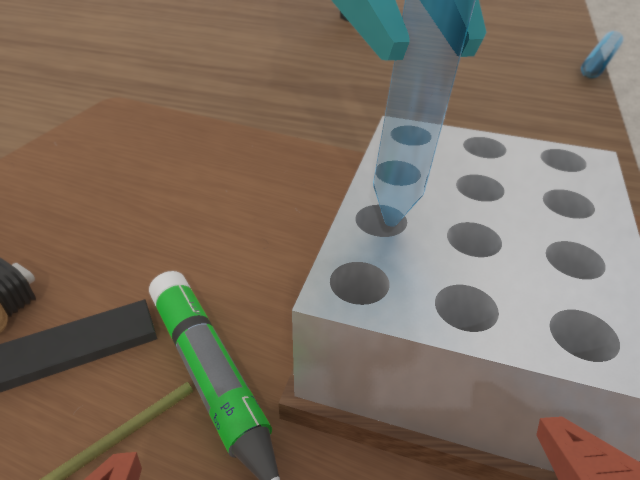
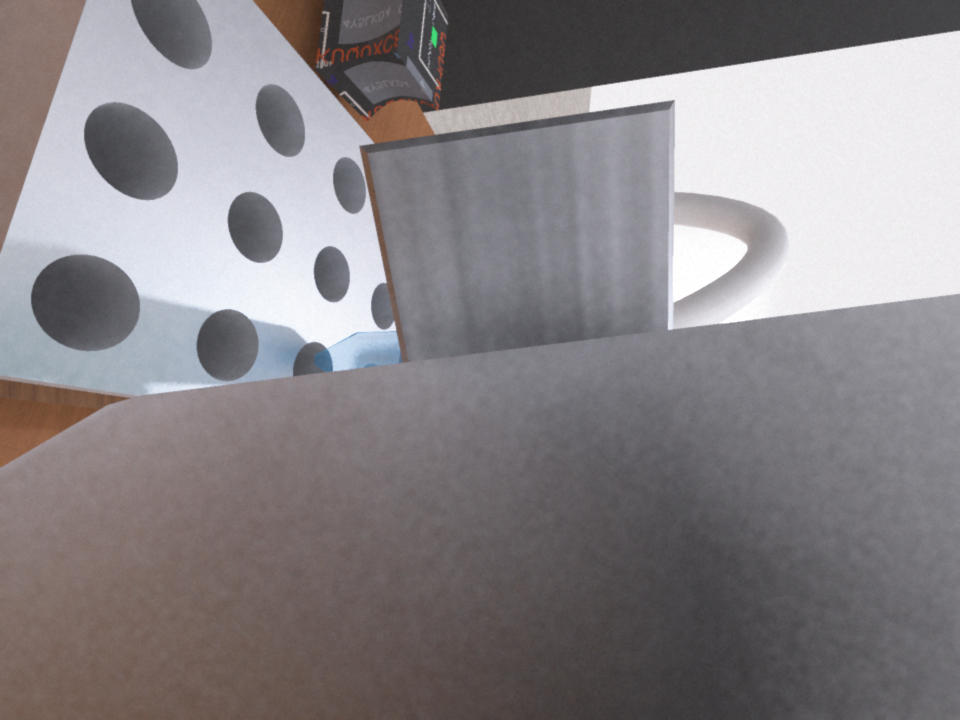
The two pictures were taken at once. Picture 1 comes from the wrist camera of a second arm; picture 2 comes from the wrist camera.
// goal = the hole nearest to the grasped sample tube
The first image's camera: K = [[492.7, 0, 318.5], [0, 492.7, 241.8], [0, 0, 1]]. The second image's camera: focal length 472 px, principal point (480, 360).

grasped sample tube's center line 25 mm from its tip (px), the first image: (401, 172)
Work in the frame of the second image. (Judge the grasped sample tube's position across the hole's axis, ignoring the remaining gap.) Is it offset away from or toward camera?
Away
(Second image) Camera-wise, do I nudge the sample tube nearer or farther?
nearer
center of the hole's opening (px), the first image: (381, 220)
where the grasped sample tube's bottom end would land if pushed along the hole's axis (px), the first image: (390, 223)
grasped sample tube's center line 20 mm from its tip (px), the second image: (363, 360)
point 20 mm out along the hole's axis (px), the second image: (358, 373)
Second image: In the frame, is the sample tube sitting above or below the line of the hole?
Above
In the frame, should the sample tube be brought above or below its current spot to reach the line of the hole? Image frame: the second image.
Below
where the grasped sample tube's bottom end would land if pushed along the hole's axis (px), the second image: (317, 360)
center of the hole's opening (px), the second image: (313, 370)
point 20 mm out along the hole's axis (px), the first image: (386, 180)
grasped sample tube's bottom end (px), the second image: (318, 360)
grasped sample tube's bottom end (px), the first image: (390, 222)
